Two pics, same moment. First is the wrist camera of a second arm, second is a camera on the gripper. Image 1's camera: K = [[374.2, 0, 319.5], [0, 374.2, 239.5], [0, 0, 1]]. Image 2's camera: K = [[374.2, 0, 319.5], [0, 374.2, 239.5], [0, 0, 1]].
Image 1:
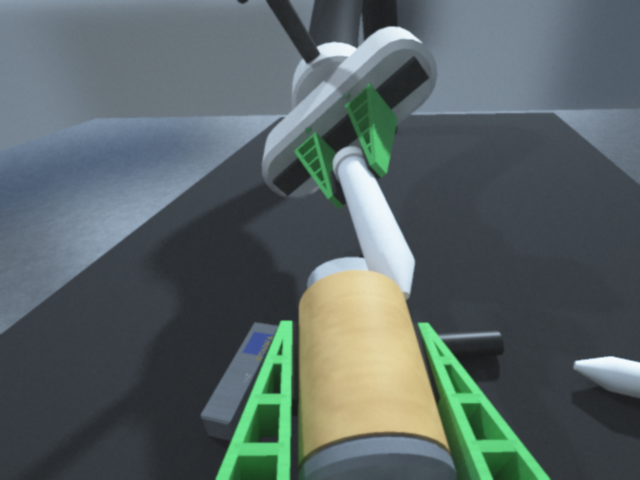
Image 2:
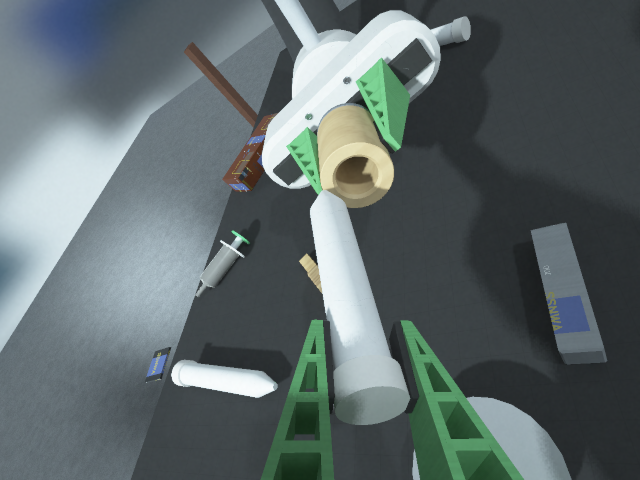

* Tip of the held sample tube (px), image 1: [403, 296]
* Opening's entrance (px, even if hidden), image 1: [351, 307]
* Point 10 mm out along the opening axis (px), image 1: [348, 287]
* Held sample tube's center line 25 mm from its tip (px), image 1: [386, 253]
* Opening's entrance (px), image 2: [357, 177]
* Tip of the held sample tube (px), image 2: [324, 193]
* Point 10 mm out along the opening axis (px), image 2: [359, 187]
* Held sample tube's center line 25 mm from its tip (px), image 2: [331, 222]
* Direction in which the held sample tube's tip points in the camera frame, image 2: [-0.11, -0.63, 0.77]
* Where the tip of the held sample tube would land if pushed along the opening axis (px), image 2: [324, 192]
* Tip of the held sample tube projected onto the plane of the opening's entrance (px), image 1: [403, 298]
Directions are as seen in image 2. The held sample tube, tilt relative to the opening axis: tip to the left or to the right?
Left
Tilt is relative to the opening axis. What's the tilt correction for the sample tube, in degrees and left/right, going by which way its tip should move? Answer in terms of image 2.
4° right
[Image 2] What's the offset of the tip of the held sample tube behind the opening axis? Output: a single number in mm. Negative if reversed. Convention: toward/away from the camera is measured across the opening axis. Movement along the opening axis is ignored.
6
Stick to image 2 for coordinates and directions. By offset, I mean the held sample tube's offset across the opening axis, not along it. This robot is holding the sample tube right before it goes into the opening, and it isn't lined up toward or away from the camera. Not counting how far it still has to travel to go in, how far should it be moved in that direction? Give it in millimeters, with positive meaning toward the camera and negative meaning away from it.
+6 mm
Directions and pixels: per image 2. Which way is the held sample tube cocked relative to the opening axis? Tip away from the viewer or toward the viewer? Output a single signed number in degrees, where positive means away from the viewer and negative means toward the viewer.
-1
